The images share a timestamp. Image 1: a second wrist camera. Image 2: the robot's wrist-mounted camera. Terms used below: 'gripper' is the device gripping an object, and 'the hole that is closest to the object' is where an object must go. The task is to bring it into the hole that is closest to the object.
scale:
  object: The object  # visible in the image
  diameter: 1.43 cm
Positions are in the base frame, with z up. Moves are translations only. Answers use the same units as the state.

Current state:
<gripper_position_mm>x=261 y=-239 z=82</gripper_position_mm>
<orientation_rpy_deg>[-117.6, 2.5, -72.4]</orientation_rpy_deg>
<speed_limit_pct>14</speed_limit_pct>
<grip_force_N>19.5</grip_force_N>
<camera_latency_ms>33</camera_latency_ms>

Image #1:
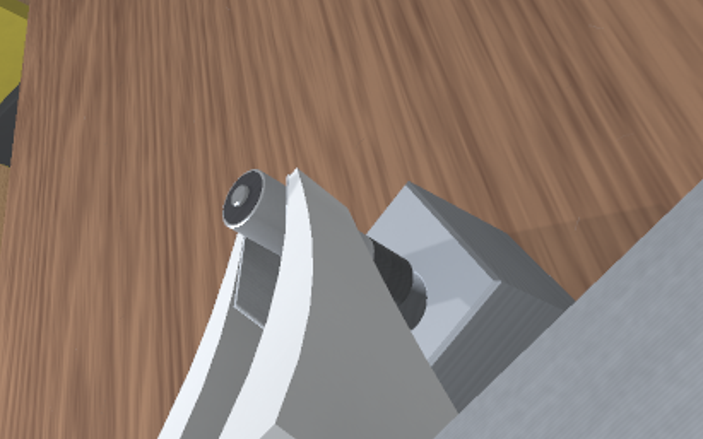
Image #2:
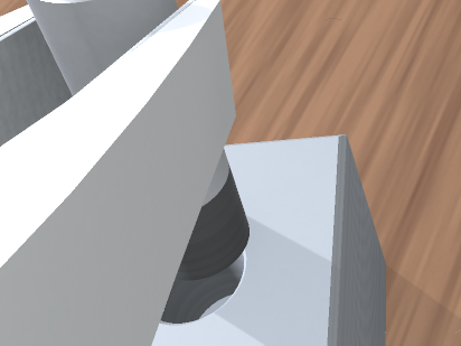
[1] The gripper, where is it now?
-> x=261 y=-239 z=82
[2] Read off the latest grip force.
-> 19.5 N
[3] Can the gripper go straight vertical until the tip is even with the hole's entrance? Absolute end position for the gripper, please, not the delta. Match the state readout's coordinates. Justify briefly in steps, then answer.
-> Now at x=261 y=-239 z=82
Move by x=0 y=0 z=-1
x: 261 + 0 = 261
y: -239 + 0 = -239
z: 82 - 1 = 81
Final answer: x=261 y=-239 z=81
